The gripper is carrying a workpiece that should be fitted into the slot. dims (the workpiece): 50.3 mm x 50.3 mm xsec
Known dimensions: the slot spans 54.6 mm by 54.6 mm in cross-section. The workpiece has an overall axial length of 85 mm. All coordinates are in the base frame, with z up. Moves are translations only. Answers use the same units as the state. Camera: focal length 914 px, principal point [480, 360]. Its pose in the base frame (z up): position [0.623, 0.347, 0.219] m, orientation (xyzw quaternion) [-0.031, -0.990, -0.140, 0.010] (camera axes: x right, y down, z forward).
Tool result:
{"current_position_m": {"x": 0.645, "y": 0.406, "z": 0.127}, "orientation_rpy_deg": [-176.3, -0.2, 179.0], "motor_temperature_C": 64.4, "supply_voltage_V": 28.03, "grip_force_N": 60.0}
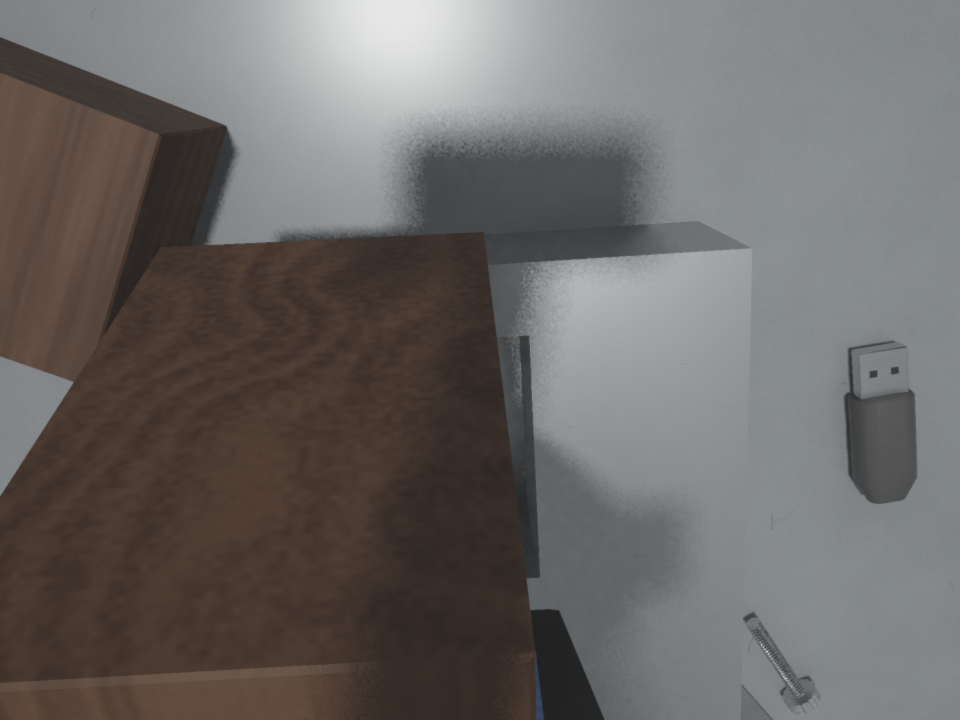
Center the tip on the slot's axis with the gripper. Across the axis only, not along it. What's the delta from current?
{"x": -0.007, "y": 0.030, "z": 0.000}

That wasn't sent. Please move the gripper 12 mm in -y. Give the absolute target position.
{"x": 0.645, "y": 0.394, "z": 0.127}

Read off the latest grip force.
60.0 N
